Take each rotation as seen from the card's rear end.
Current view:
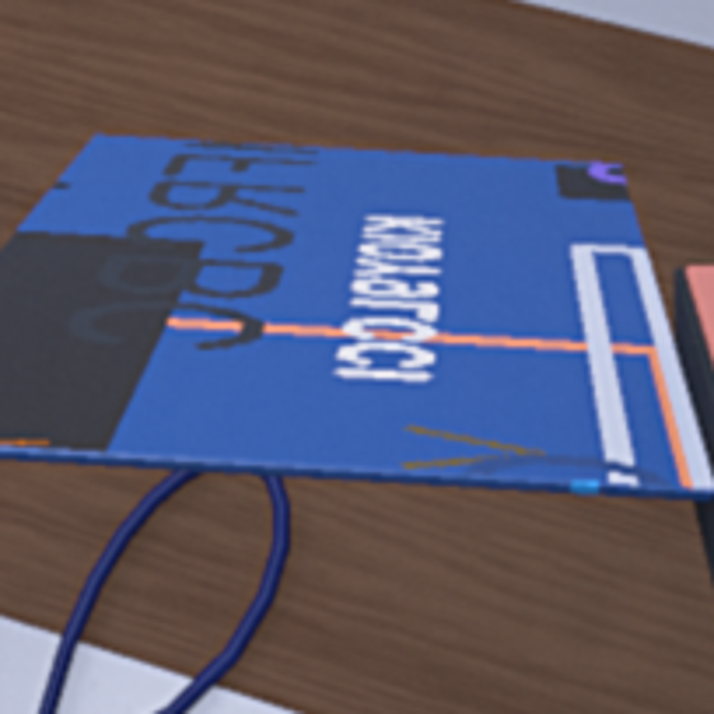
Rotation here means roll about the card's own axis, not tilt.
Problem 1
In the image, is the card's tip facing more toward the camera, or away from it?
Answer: away

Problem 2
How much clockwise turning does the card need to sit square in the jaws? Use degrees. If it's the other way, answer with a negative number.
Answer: -5
